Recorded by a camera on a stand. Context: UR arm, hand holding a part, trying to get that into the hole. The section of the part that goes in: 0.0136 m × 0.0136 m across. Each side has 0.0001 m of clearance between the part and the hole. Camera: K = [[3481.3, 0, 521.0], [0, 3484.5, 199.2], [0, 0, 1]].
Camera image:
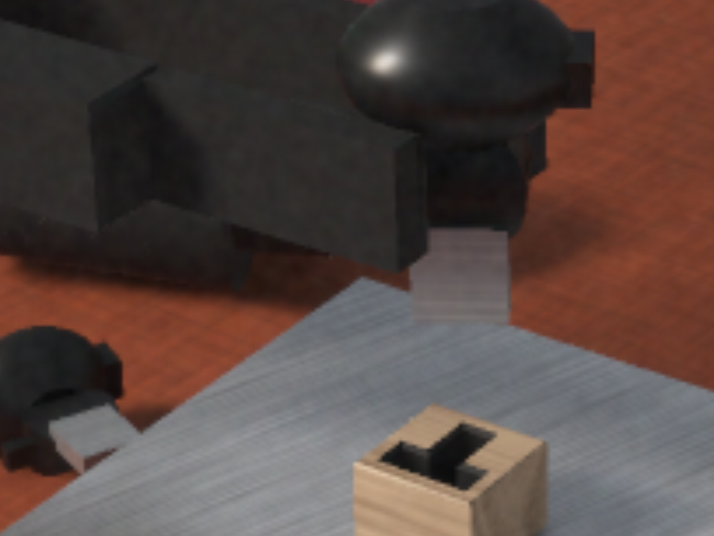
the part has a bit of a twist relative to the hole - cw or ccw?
ccw
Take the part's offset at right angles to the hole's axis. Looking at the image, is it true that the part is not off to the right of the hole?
No
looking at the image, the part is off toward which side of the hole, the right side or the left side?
the right side
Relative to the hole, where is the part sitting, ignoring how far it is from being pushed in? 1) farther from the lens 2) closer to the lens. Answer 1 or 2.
1
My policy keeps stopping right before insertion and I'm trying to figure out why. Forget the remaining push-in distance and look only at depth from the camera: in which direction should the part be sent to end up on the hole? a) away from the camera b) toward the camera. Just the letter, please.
b
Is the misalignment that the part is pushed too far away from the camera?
Yes
